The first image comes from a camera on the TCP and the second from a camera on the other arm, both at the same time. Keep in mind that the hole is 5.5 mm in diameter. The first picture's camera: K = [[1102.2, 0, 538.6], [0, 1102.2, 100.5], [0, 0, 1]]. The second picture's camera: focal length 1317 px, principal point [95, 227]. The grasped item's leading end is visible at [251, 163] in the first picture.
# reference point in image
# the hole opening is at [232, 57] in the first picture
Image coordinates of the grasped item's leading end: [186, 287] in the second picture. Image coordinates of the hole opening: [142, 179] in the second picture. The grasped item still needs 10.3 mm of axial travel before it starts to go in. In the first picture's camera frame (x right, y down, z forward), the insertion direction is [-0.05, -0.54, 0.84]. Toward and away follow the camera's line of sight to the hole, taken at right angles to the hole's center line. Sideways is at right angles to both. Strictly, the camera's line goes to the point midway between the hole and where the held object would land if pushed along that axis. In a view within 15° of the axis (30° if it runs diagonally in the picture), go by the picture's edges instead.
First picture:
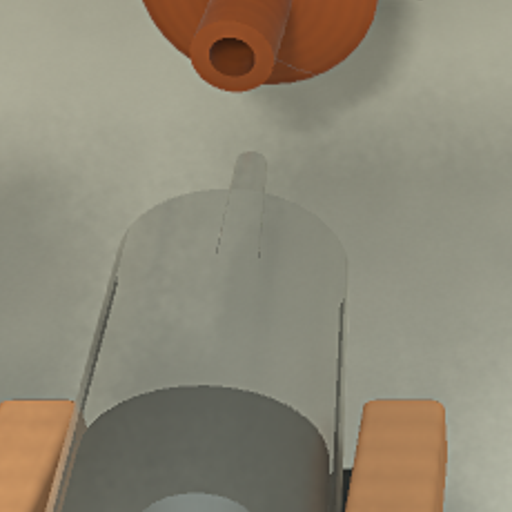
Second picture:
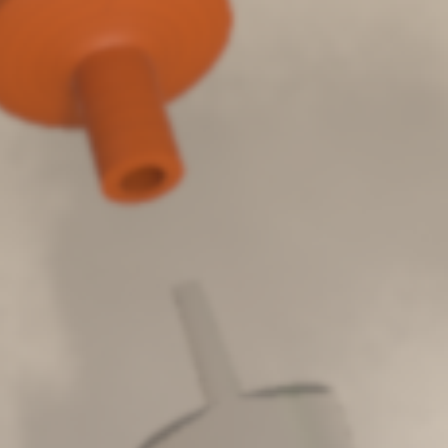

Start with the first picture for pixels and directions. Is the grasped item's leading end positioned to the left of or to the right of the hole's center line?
right
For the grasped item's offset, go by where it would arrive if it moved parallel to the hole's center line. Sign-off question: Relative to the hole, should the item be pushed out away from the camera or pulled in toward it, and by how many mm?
In toward the camera, 6.7 mm
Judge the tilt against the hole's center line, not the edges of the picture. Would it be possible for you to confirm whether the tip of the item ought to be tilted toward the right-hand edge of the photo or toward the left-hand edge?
It ought to be tilted toward the right-hand edge.
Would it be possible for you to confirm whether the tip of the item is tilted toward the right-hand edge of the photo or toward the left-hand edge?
It is tilted toward the left-hand edge.
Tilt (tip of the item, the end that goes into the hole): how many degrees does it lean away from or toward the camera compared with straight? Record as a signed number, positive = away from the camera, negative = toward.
-2°
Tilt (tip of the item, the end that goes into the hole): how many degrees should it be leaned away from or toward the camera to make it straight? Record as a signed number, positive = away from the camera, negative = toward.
2°
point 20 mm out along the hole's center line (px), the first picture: [197, 153]
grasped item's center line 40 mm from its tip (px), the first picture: [207, 454]
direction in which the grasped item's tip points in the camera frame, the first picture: [-0.11, -0.59, 0.80]
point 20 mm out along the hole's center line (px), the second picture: [186, 332]
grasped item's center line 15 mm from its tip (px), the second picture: [227, 405]
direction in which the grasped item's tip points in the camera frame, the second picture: [-0.27, -0.85, 0.45]
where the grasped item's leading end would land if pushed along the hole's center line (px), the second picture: [165, 214]
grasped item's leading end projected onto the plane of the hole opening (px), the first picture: [265, 114]
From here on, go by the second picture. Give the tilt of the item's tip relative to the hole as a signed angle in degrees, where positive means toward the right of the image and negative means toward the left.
-3°
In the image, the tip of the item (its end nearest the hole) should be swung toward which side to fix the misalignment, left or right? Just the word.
right
